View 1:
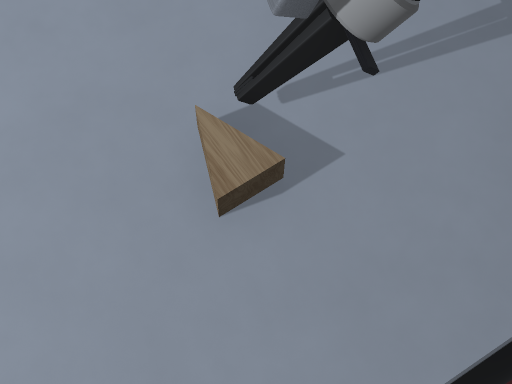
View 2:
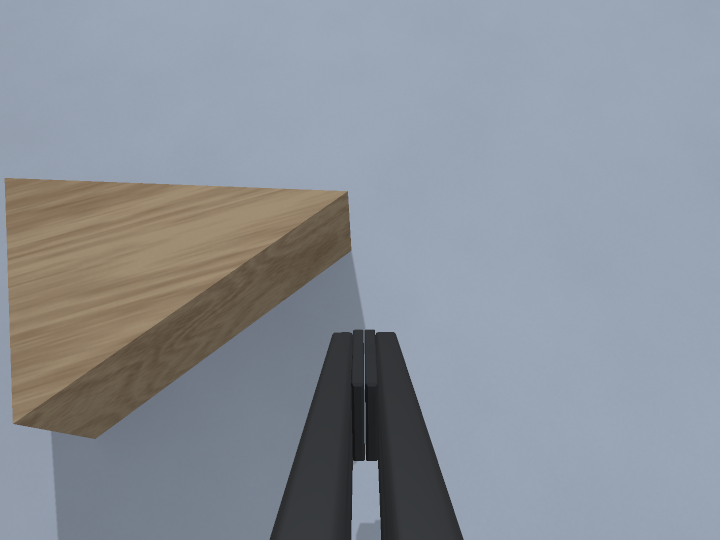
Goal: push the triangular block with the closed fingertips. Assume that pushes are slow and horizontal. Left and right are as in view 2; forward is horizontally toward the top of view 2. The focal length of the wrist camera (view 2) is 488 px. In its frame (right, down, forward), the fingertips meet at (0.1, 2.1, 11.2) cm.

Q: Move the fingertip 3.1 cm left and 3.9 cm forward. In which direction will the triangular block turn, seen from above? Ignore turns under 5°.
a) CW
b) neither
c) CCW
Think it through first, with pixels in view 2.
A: The push goes from (364, 363) to (244, 216).
In view 2, it goes mostly up.
The center of mass is at (155, 280). Projected to the push's height, it's at (146, 271).
The push's line passes right of the center of mass.
Pushing up, right of the center of mass, turns it counterclockwise.
Answer: c

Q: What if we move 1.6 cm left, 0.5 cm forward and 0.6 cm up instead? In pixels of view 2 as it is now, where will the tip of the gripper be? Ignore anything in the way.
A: (293, 332)

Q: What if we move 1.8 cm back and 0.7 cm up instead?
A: (364, 442)

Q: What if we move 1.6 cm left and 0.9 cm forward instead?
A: (298, 325)

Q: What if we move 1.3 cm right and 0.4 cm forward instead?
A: (422, 346)

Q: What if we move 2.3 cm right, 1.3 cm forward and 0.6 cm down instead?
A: (454, 317)

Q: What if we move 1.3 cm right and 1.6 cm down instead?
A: (413, 377)

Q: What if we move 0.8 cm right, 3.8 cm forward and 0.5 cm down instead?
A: (393, 227)
